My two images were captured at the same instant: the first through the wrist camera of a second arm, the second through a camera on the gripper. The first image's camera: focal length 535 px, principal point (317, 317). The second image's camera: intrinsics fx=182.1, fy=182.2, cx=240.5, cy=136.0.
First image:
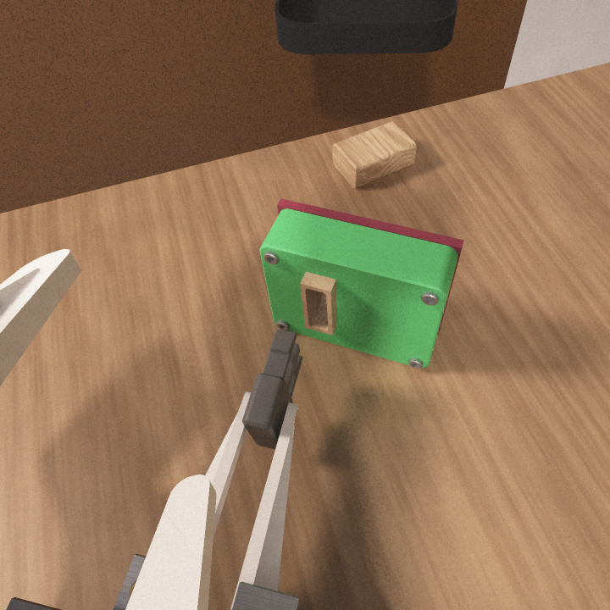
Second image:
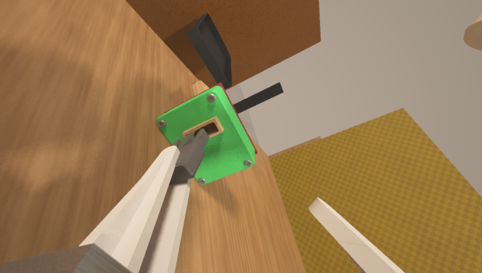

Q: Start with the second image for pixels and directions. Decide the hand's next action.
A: Tilt the gripped buckle's rear end 3° right and 8° toward the top of the picture, pivoting on its leading end. Shift the gripped buckle 0.1 cm right and 0.4 cm toward the bottom of the picture. Then slide it straight in.

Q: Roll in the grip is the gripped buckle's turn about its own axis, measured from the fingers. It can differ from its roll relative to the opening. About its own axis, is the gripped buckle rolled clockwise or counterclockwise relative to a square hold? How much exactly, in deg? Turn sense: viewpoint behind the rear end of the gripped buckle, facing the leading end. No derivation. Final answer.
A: 10° counterclockwise
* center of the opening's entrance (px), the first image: (317, 310)
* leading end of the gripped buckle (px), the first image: (290, 344)
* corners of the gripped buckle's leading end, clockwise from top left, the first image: (276, 329), (296, 332), (302, 358), (284, 354)
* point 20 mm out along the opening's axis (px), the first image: (298, 351)
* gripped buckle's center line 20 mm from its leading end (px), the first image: (275, 393)
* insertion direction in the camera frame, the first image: [0.34, -0.78, 0.52]
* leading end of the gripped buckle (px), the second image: (192, 138)
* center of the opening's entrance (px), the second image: (201, 133)
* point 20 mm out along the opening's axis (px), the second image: (193, 145)
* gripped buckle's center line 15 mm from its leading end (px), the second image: (183, 152)
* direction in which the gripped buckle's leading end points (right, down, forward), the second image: [0.13, -0.53, 0.84]
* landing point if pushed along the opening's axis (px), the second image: (200, 128)
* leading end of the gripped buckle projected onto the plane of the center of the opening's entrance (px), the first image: (307, 306)

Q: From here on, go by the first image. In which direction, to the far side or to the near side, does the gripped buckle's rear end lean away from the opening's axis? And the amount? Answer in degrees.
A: 5° to the far side
